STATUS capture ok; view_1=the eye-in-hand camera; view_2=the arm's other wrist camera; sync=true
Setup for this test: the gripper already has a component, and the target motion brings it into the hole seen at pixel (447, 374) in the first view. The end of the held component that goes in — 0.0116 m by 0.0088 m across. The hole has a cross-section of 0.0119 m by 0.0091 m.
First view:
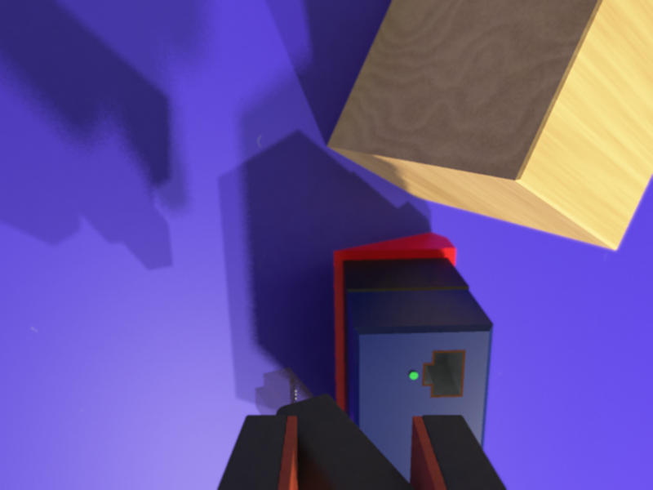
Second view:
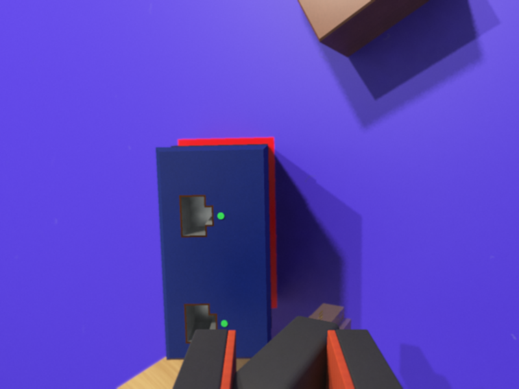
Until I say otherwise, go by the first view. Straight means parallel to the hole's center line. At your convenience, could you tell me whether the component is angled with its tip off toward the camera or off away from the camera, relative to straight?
Toward

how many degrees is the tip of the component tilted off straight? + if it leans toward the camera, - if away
+5°

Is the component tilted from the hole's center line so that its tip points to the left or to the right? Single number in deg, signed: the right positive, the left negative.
-26
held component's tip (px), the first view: (276, 391)
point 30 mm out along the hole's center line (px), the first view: (483, 455)
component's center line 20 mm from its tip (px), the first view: (313, 439)
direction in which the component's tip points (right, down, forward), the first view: [-0.46, -0.28, 0.85]
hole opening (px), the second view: (197, 323)
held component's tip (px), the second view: (333, 323)
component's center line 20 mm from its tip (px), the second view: (310, 350)
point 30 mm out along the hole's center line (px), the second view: (178, 374)
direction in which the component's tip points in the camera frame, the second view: [0.46, -0.10, 0.88]
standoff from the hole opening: 4.0 mm
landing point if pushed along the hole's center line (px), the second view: (331, 317)
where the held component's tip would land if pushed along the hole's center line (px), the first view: (277, 382)

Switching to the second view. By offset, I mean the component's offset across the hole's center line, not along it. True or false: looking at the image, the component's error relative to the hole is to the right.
True

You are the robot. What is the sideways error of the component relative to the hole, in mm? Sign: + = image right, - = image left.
+42.0 mm

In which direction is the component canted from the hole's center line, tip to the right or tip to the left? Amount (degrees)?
27° right

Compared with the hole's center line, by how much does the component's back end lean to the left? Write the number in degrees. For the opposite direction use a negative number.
+27
